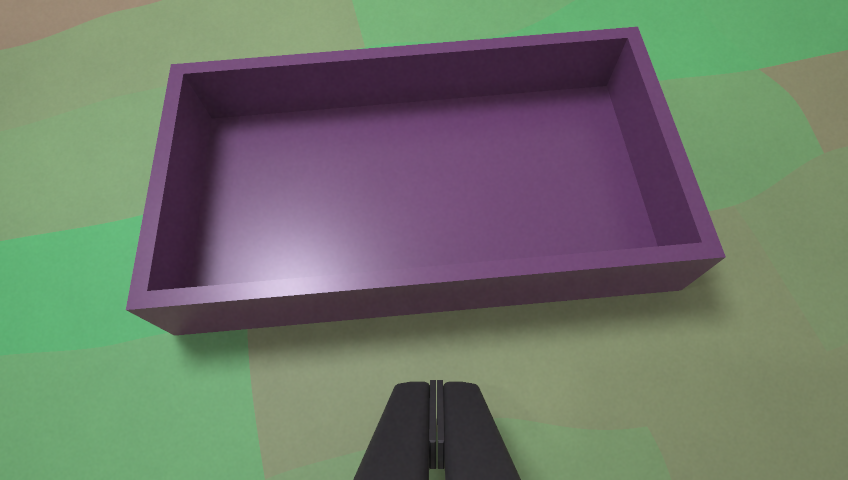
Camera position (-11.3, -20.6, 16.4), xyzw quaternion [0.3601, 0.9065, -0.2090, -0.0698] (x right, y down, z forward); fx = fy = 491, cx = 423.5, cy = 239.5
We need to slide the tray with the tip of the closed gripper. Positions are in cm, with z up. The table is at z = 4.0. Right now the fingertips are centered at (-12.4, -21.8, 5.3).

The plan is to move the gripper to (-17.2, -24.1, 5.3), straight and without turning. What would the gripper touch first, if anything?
The tray

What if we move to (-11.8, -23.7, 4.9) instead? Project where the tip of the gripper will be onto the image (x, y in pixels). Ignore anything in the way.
(361, 349)
